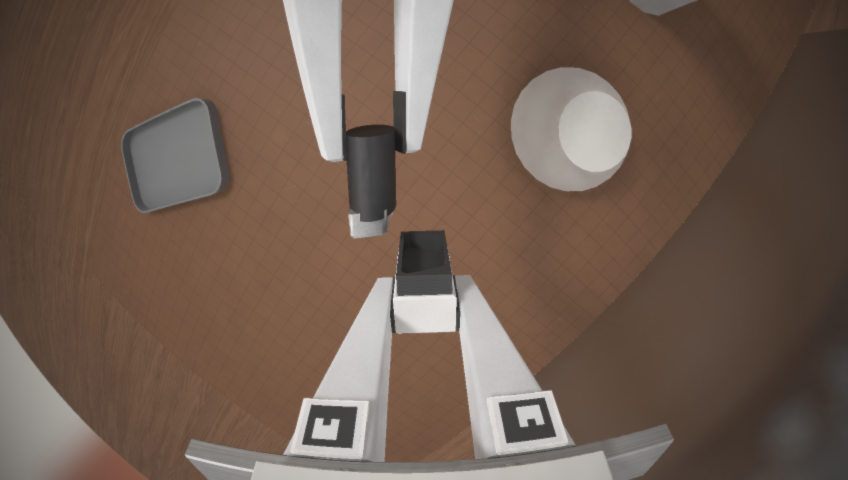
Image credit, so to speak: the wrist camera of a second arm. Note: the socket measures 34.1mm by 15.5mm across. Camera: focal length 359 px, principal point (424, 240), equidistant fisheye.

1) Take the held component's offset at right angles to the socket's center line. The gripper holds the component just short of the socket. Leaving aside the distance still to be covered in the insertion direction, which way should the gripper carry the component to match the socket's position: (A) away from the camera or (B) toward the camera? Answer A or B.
B
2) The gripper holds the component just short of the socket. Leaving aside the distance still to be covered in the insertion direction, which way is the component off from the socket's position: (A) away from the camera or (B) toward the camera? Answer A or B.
A
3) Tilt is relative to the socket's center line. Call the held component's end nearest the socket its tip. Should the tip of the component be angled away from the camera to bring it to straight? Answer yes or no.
no
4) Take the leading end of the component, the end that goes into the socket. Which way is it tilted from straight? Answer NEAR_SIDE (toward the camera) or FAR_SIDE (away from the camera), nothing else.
FAR_SIDE
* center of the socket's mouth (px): (423, 250)
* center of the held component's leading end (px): (374, 222)
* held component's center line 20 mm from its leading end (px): (372, 175)
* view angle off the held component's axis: 67°
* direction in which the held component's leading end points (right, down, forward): [-0.01, 0.90, 0.44]
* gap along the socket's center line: 6.4 mm
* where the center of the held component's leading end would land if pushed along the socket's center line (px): (375, 236)
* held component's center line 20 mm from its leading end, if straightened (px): (370, 174)
